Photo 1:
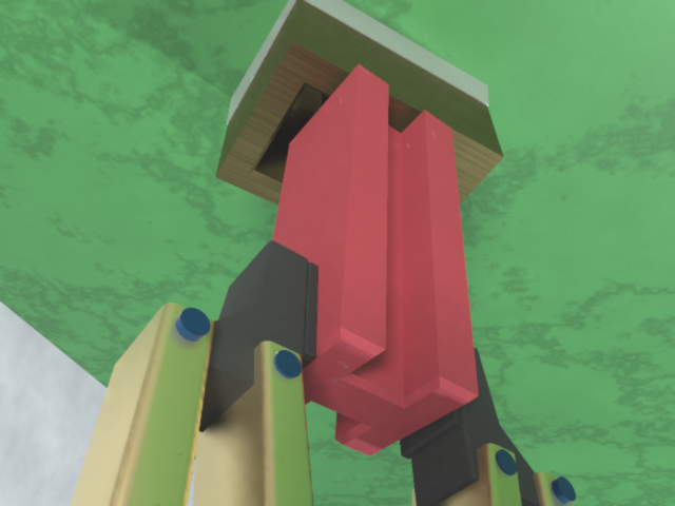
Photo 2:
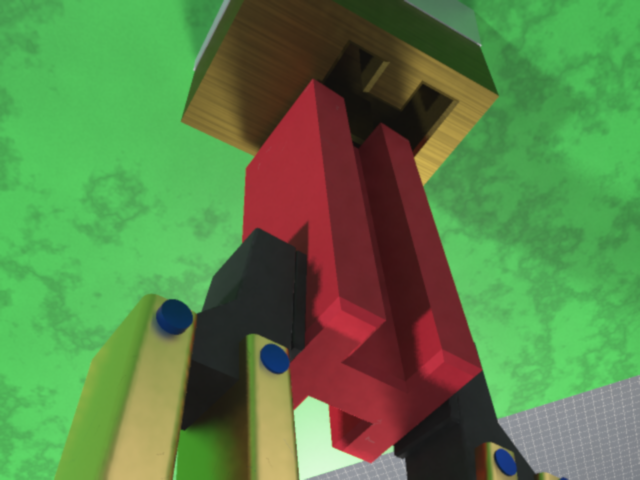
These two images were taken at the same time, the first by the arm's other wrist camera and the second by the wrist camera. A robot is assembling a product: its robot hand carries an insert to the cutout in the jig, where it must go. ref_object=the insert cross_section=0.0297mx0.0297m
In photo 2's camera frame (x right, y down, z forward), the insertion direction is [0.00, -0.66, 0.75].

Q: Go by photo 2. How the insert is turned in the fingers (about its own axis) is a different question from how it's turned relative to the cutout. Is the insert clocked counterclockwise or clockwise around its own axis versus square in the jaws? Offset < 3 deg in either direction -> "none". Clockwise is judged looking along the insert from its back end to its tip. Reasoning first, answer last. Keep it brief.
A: Across its tip, its midline runs from (281, 125) to (368, 177)
Square in the fingers, that would run from (282, 125) to (368, 177)
So it's rolled about 0°
Answer: none
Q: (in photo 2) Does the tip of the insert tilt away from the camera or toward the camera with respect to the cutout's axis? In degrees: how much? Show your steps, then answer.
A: Tip at (326, 152)
50 mm back along its center line: (342, 278)
If it were straight, that would be at (328, 292)
The difference has a component of 12.0 px toward the camera
At about 3.55 px/mm, that's 12.0 / 3.55 = 3.4 mm
Its back end leans asin(3.4 / 50) = 4° that way, so its tip points away from the camera
Answer: Away, 4 deg
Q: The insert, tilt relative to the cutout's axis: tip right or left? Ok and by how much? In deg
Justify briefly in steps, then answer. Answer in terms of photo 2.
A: Tip at (326, 152)
50 mm back along its center line: (342, 278)
If it were straight, that would be at (328, 292)
The difference has a component of 15.4 px right
At about 4.99 px/mm, that's 15.4 / 4.99 = 3.1 mm
Its back end leans asin(3.1 / 50) = 4° that way, so its tip points left
Answer: Left, 4 deg
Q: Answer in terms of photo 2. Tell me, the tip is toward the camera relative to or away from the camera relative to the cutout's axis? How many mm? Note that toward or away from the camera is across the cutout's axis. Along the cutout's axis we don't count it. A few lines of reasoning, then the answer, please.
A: Photo 2: tip at (326, 152), cutout at (369, 121)
Photo 1: tip at (369, 133), cutout at (327, 156)
Let g be the gap along the axis, d the offset away from photo 2's camera, and s the offset to the right in photo 2
s ≈ -11.3 mm
In photo 2 it looks 6.4 mm out along the axis: 0.53 g + 0.85 d + 0.05 s = 6.4
In photo 1 it looks -6.1 mm out along the axis: 0.56 g - 0.82 d + 0.08 s = -6.1
Solving: g = 1.4 mm, d = 7.3 mm
Answer: Away, 7.3 mm
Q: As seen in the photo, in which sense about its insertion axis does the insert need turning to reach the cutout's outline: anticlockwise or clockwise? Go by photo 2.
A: anticlockwise
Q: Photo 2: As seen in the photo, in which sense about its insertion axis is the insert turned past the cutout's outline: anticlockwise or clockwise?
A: clockwise
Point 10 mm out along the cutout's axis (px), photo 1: (327, 178)
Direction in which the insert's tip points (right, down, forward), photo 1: [0.07, -0.72, 0.69]
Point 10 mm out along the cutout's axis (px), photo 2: (371, 143)
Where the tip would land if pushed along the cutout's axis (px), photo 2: (326, 148)
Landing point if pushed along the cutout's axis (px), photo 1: (369, 130)
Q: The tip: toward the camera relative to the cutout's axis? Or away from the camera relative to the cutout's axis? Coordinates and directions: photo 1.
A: Toward
